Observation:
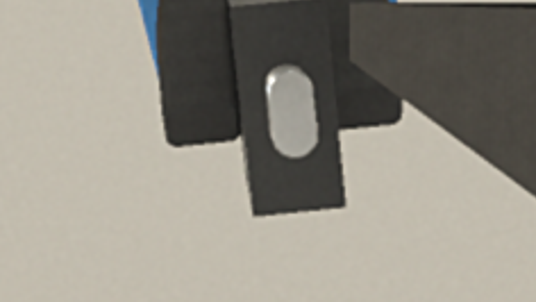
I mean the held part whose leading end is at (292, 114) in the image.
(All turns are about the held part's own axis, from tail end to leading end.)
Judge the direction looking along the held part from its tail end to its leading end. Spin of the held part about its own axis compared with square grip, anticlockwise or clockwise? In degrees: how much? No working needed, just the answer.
0 degrees
